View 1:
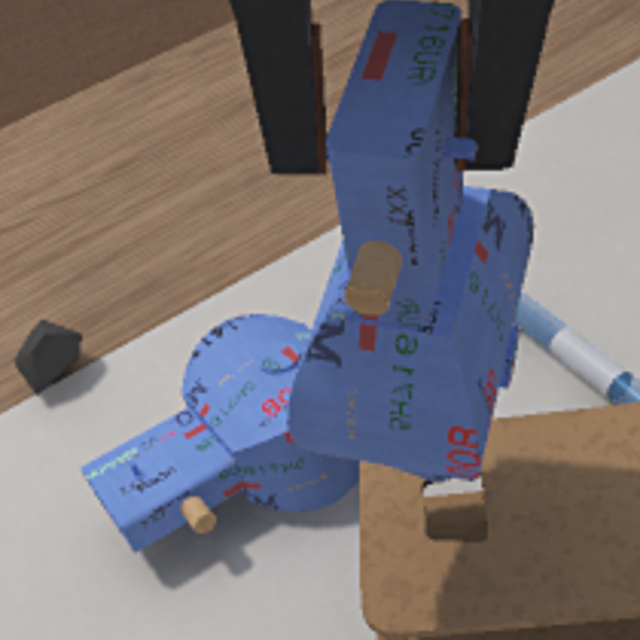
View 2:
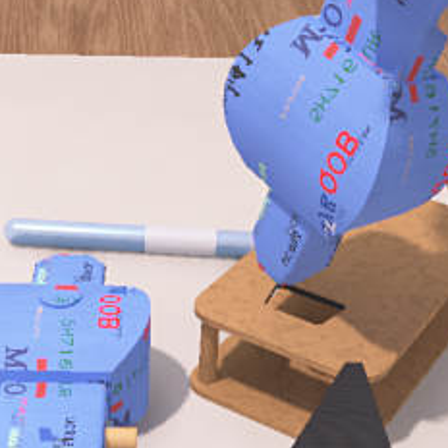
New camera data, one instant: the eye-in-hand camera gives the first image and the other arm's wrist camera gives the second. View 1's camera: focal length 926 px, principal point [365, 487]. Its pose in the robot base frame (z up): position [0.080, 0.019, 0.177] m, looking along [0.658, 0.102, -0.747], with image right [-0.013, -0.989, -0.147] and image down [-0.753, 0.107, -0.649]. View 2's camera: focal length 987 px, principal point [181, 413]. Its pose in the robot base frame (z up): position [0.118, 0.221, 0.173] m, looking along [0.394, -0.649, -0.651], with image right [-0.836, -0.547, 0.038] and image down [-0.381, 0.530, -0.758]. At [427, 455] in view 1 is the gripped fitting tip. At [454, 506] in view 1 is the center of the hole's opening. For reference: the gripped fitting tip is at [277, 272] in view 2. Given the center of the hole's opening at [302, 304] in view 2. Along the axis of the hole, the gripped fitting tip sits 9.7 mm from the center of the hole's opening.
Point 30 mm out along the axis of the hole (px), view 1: [442, 403]
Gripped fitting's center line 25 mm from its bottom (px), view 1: [421, 389]

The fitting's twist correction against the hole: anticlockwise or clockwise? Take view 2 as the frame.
The twist correction is anticlockwise.
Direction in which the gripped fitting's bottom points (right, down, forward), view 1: [0.10, 0.45, 0.89]

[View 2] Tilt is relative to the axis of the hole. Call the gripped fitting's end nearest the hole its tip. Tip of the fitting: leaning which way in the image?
Left
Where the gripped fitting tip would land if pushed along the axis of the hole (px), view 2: [273, 303]
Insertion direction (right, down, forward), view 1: [0.15, 0.65, 0.75]

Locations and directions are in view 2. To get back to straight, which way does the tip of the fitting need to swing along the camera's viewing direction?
Toward the camera

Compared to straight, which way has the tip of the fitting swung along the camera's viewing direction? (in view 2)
Away from the camera

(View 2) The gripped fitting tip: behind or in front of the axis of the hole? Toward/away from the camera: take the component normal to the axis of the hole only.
In front

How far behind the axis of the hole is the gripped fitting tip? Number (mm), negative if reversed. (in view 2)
-1
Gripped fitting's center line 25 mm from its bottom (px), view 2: [311, 191]
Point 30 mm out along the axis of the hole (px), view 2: [316, 201]
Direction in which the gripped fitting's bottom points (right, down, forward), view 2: [-0.26, 0.67, 0.70]
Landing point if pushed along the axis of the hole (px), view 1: [431, 486]

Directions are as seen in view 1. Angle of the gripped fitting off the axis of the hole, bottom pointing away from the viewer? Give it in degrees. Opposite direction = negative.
14

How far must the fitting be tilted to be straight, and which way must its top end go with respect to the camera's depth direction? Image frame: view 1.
14 degrees, top end away from the camera
